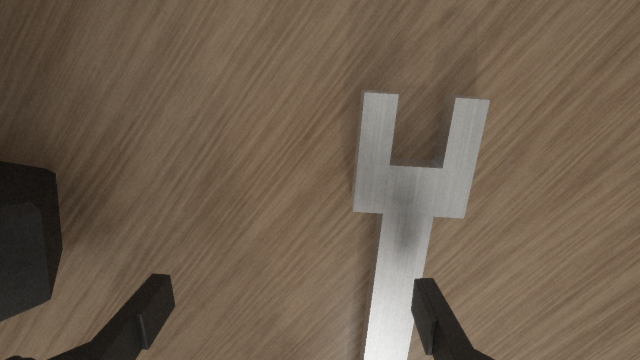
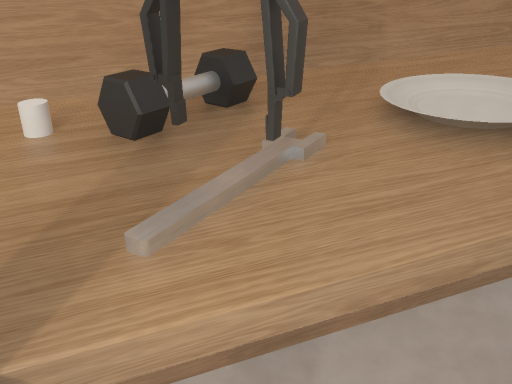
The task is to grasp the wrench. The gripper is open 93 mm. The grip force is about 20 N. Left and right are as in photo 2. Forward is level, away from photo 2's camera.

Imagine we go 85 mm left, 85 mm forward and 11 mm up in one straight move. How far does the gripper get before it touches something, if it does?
About 37 mm
